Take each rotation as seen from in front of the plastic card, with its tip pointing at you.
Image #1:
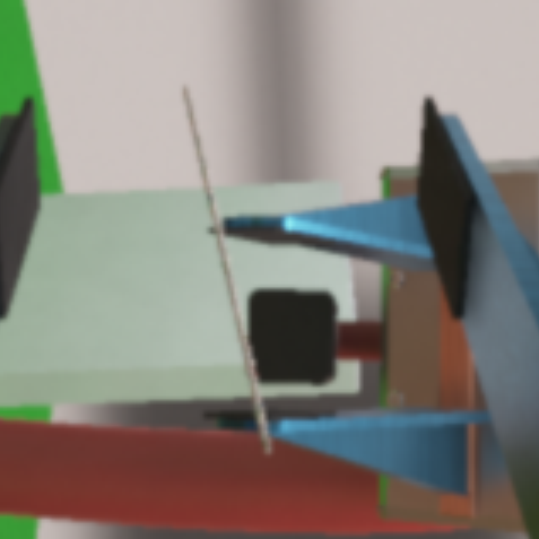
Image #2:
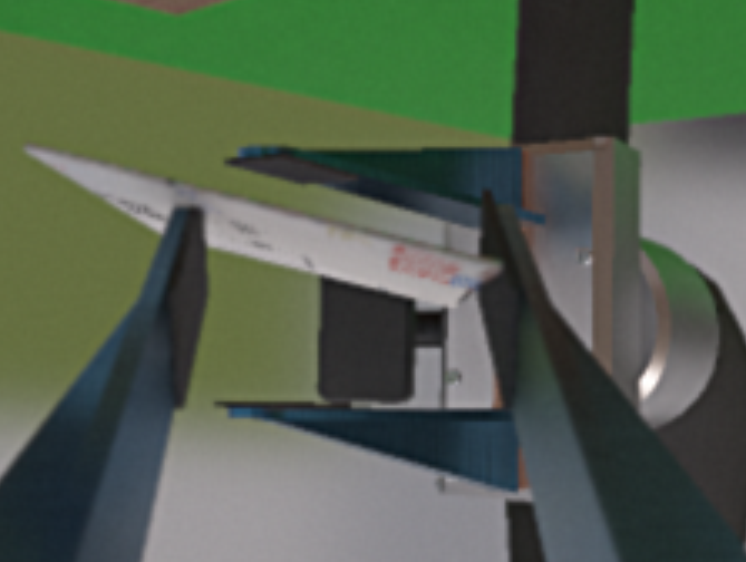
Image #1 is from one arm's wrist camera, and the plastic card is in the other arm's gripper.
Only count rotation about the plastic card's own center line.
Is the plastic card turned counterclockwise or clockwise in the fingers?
Counterclockwise
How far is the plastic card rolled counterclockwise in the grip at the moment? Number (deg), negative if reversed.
14.5
